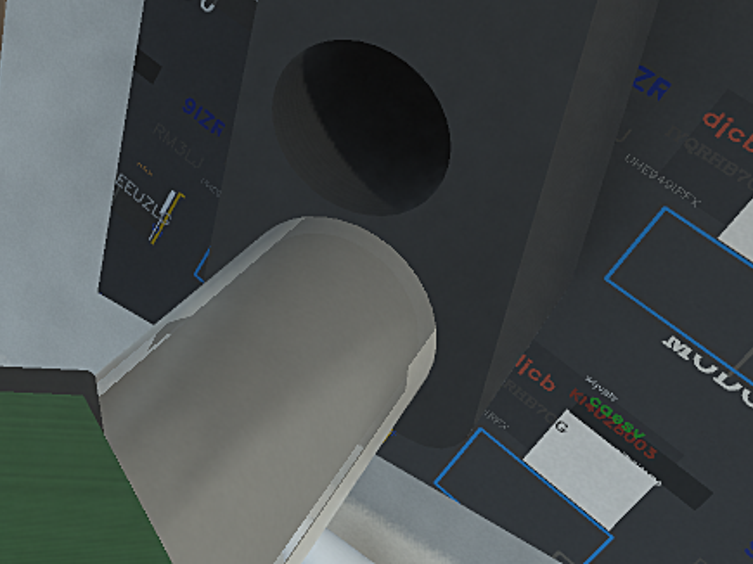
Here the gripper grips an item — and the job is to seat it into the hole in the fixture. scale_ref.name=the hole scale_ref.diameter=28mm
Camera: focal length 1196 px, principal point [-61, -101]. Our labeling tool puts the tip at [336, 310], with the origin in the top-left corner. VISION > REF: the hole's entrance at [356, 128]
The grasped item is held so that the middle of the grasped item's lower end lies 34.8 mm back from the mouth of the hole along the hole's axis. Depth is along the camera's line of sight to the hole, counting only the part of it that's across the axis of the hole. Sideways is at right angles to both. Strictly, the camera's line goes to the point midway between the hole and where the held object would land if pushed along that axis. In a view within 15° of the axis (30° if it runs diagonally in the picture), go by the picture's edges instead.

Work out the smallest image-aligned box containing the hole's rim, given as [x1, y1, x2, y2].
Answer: [272, 39, 450, 215]
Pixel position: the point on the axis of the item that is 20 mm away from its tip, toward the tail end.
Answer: [276, 376]
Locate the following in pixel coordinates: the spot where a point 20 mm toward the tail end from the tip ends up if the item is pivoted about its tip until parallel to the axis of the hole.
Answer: [262, 385]
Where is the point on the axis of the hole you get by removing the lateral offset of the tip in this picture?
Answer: [248, 212]
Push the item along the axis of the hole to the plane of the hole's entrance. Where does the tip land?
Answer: [435, 209]
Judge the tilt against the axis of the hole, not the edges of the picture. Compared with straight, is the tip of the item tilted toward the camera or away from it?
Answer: The tip is tilted 7° away from the camera.
